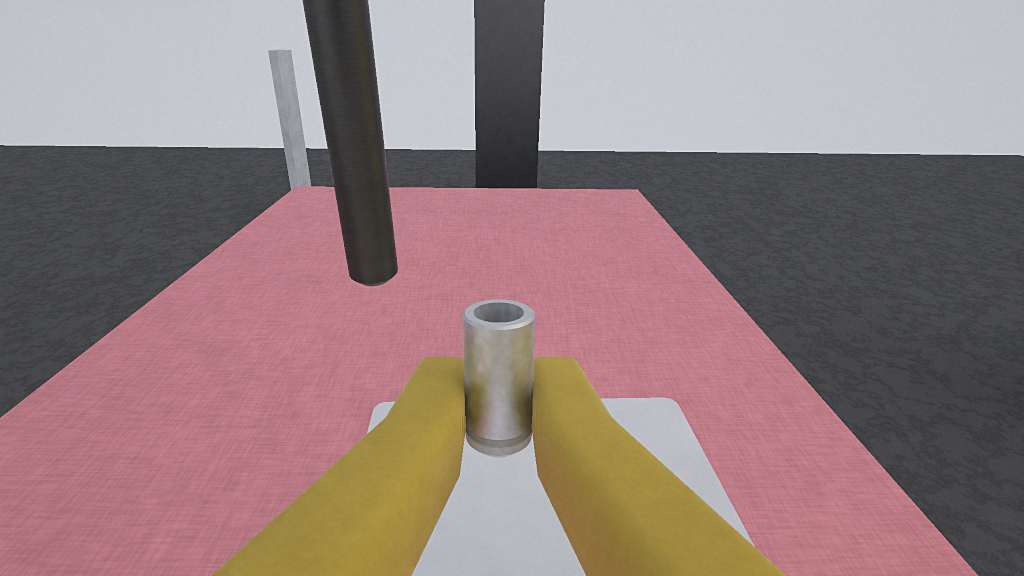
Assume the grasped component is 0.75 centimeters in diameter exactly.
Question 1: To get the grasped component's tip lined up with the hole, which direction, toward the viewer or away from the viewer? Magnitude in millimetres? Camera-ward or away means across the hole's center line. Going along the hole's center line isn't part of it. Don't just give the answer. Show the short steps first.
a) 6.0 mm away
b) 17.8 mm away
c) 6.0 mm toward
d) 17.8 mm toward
Leading end at x=374, y=277, hole at x=498, y=312
Gap along the axis ≈ 4.3 mm
Pushed straight in, it lands at x=376, y=303
Its miss has a component of 14.9 px away from the viewer
Scale that way ≈ 2.48 px/mm
Offset = 14.9 / 2.48 = 6.0 mm
=> c
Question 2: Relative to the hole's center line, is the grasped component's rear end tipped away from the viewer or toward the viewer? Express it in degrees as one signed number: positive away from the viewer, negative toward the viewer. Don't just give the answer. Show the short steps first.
If it were straight, the grasped component would be seen about 71° from end-on
It's seen about 60° from end-on
Its rear end leans 71 - 60 = 11° toward the viewer, so its leading end points away from the viewer
=> -11
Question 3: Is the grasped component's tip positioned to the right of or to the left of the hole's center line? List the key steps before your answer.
Leading end at x=374, y=277, hole at x=498, y=312
Gap along the axis ≈ 4.3 mm
Pushed straight in, it lands at x=376, y=303
Its miss has a component of 121.3 px to the left
Scale that way ≈ 6.43 px/mm
Offset = 121.3 / 6.43 = 18.9 mm
=> left
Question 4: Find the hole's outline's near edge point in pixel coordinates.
x=502, y=322
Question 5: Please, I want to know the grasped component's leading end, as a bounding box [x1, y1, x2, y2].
[357, 269, 391, 286]
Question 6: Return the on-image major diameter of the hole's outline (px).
51 px
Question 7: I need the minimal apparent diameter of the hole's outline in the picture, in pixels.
20 px
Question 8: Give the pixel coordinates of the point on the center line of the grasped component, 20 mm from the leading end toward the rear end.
x=357, y=152
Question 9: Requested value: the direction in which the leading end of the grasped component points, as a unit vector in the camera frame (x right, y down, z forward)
[-0.01, 0.84, 0.54]
